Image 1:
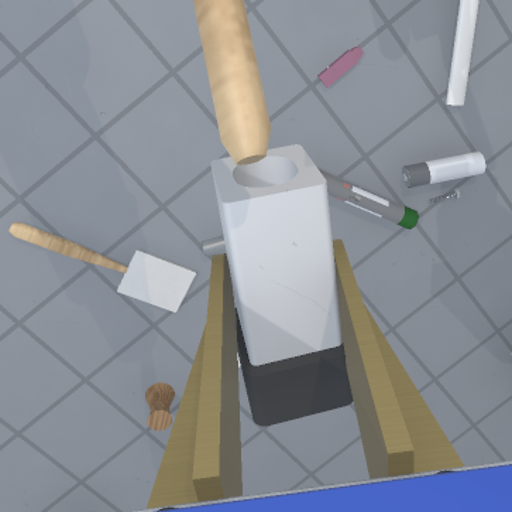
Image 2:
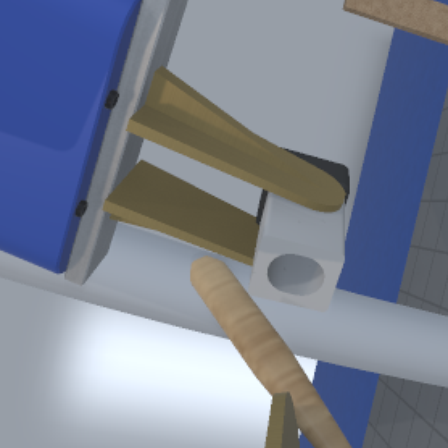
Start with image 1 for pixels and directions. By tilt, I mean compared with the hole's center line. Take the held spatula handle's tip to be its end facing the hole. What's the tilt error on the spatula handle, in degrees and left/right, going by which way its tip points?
3° right
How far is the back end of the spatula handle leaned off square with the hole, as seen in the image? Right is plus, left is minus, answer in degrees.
-3°
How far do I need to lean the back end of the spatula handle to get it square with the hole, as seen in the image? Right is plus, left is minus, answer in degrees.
3°
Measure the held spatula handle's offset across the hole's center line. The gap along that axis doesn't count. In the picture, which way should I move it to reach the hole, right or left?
right
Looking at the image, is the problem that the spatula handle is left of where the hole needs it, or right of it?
It's left of it.
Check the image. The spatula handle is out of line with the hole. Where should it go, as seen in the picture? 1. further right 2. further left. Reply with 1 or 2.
1
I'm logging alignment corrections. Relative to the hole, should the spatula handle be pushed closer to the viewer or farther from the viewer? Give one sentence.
It should be pushed farther from the viewer.
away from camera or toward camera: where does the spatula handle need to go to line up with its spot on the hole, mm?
away from camera, 23.9 mm
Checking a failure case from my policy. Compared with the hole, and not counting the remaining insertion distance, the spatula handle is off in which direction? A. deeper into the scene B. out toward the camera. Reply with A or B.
B
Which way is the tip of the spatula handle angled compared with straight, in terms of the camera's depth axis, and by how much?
Toward the camera, 34°
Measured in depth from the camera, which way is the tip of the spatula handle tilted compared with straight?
Toward the camera
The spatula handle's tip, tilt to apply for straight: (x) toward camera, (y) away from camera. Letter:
y
